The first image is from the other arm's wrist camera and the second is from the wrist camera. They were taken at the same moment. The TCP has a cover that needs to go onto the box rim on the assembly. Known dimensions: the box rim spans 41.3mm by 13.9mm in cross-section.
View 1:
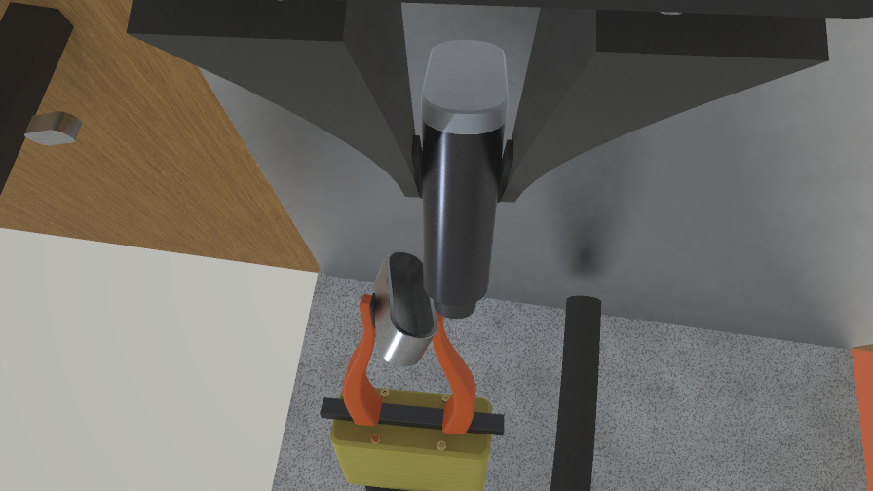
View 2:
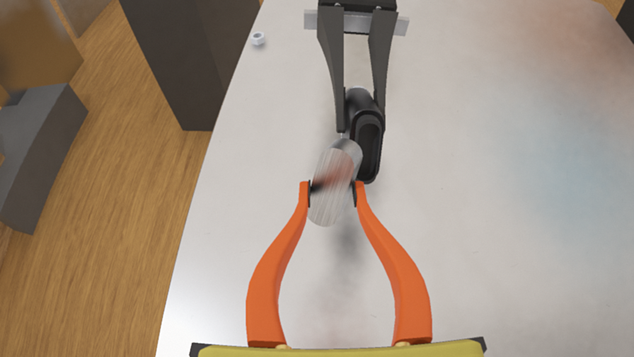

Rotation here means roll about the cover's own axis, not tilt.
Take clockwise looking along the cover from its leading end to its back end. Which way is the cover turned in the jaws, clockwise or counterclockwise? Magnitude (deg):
counterclockwise, 15°

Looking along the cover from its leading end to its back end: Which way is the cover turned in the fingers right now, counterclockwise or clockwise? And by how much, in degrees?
counterclockwise, 15°

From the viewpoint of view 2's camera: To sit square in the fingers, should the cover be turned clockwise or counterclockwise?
counterclockwise

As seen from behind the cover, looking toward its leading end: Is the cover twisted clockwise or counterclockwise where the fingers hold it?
clockwise

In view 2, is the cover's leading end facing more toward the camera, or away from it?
away
